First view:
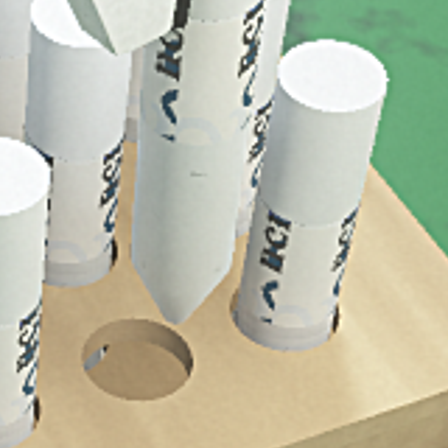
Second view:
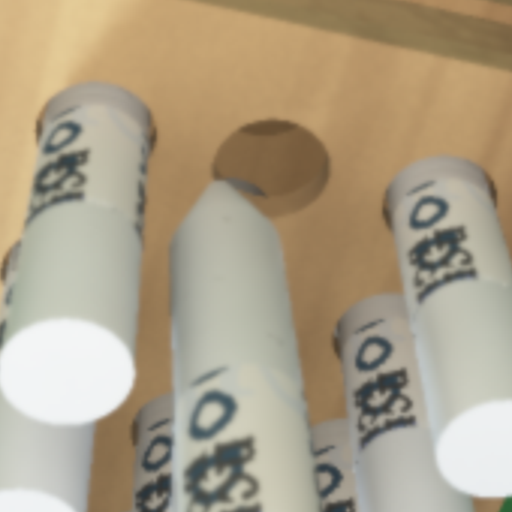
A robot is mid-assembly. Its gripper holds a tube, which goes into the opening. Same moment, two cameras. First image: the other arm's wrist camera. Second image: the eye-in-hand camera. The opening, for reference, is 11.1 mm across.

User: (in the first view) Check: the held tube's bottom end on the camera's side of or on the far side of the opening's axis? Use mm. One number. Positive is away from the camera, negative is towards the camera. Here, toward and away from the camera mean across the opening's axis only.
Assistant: 4
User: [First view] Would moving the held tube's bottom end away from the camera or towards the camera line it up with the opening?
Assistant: towards
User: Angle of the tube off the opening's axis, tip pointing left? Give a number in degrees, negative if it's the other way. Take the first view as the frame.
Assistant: -1.8
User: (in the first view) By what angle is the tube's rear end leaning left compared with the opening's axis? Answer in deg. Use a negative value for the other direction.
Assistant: 1.8
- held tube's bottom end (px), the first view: (175, 315)
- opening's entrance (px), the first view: (137, 359)
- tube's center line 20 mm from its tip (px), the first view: (189, 170)
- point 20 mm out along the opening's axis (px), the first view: (155, 213)
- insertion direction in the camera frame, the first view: [0.00, 0.63, 0.78]
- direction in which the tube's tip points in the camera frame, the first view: [0.04, 0.60, 0.80]
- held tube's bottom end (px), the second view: (219, 191)
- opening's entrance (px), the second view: (271, 169)
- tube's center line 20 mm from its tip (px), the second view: (233, 342)
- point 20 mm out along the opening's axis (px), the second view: (281, 314)
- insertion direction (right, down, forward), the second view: [-0.05, -0.42, 0.91]
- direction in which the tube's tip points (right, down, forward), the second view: [-0.10, -0.41, 0.90]
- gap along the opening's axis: 3 mm
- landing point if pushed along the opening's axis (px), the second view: (218, 172)
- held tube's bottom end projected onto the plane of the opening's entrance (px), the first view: (172, 335)
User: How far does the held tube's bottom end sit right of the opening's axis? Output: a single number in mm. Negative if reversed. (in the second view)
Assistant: -5
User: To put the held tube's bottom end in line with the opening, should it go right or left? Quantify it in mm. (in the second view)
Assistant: 5 mm right
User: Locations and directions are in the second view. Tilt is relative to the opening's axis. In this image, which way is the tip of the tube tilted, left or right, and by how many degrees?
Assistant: Left, 2.9 degrees
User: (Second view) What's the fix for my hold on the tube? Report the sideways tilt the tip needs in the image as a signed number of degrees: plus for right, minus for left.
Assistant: 2.9°
